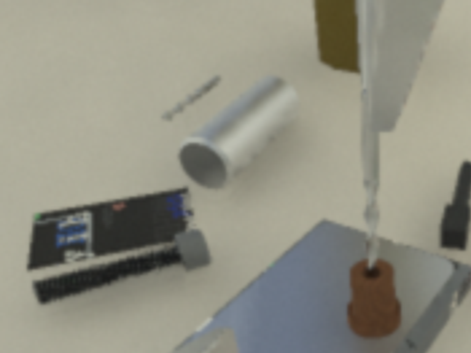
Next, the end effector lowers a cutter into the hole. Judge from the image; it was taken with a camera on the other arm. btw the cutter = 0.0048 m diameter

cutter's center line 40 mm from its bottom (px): (370, 157)
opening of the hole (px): (371, 272)

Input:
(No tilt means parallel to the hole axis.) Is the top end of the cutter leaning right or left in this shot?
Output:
Right.
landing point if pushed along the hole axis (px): (371, 265)
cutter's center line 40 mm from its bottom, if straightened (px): (365, 158)
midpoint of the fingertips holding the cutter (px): (378, 125)
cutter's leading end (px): (371, 265)
